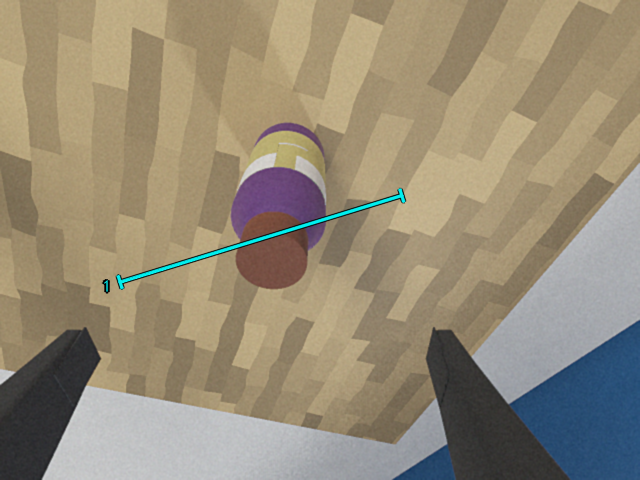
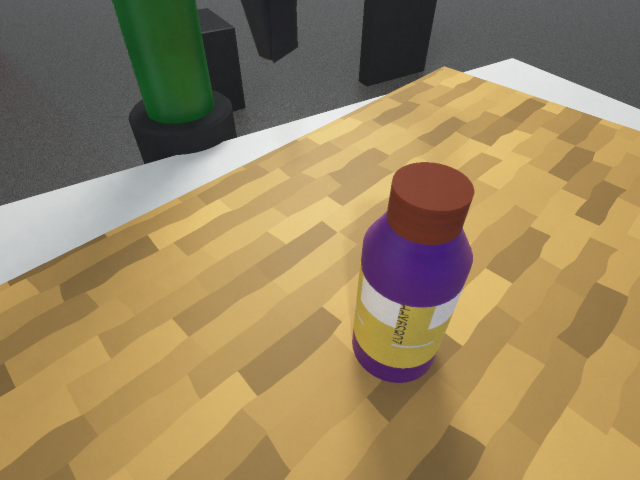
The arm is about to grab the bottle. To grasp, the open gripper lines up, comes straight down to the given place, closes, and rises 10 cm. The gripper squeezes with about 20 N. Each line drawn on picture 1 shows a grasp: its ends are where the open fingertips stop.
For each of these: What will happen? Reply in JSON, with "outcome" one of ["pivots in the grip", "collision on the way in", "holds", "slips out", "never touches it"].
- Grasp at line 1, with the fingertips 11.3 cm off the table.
{"outcome": "never touches it"}
